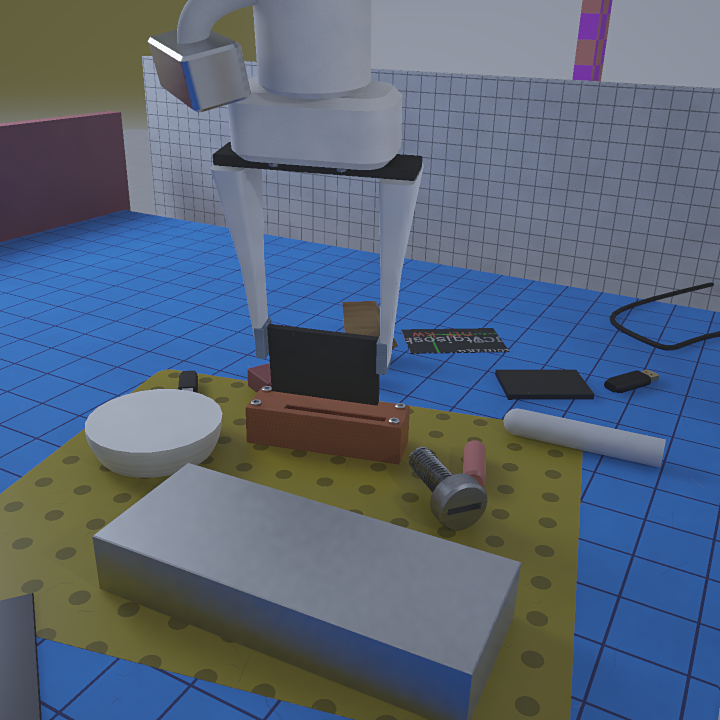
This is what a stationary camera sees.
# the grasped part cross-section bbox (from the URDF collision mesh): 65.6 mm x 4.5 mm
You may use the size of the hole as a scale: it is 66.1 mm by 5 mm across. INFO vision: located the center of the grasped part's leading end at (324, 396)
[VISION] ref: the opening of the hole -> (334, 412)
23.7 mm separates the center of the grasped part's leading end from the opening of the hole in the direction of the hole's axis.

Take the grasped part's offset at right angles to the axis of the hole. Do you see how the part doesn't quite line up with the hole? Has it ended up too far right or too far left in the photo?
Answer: It's ended up too far left.
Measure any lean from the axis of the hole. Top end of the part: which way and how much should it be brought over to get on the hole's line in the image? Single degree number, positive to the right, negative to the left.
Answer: 2°
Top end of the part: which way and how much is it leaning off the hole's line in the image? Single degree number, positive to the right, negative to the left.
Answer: -2°
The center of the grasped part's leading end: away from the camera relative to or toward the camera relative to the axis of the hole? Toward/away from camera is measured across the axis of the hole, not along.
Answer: toward
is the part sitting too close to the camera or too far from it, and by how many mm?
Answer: too close to the camera, 24.0 mm
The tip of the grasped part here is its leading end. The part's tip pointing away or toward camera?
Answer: away
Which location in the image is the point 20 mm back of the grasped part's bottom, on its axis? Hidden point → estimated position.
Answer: (324, 368)
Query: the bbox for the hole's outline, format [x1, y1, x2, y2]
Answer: [284, 404, 385, 421]
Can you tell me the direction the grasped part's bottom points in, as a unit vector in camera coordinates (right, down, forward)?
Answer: [0.00, 0.85, 0.53]
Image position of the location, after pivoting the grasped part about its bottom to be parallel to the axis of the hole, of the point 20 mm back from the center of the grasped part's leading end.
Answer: (325, 366)
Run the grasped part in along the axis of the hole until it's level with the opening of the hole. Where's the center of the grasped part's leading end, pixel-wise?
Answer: (324, 430)
